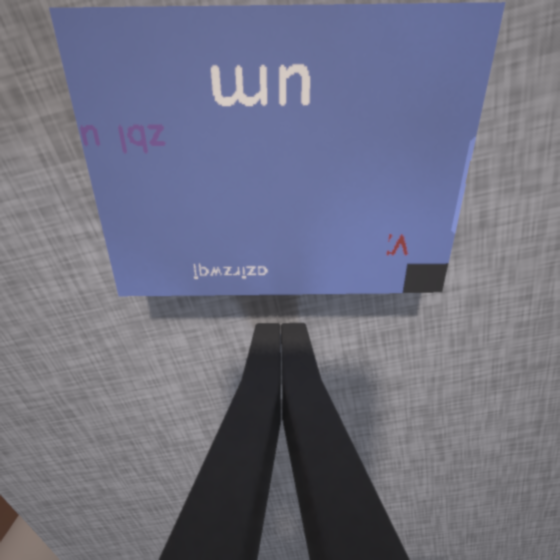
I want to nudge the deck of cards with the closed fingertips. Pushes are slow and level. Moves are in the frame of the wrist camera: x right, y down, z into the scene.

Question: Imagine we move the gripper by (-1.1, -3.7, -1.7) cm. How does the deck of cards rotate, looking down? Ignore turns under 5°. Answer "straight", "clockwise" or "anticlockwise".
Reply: clockwise

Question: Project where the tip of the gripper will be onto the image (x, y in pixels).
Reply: (242, 222)

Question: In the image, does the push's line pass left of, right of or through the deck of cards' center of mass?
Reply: Left of it

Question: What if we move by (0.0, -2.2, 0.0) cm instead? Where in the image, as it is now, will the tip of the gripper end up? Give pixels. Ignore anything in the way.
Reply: (280, 278)

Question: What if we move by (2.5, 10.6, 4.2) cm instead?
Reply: (335, 557)
